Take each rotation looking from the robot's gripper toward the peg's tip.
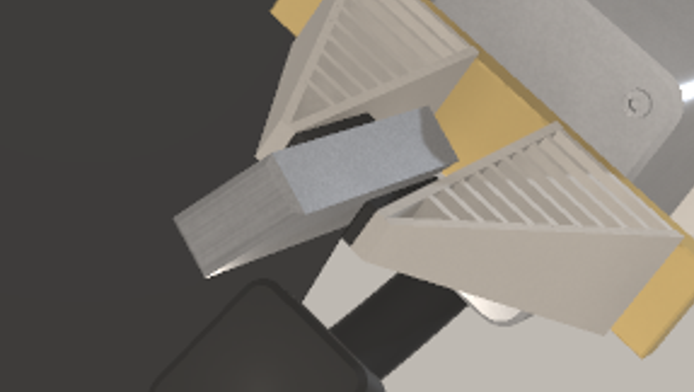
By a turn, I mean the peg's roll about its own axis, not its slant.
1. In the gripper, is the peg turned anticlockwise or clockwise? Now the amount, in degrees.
Anticlockwise, 20°
